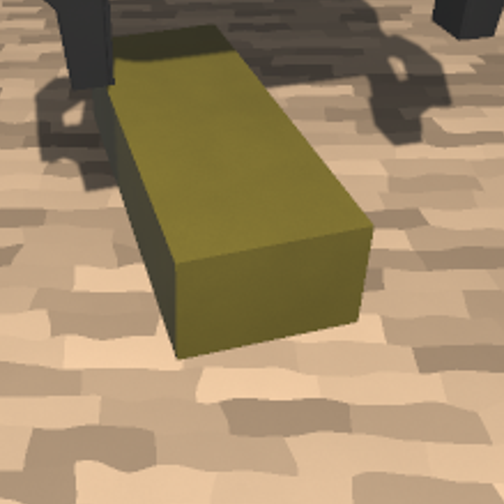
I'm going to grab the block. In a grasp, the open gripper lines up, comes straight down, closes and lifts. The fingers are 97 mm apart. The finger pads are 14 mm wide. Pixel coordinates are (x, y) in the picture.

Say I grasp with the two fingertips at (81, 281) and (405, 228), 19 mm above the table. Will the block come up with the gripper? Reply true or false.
true
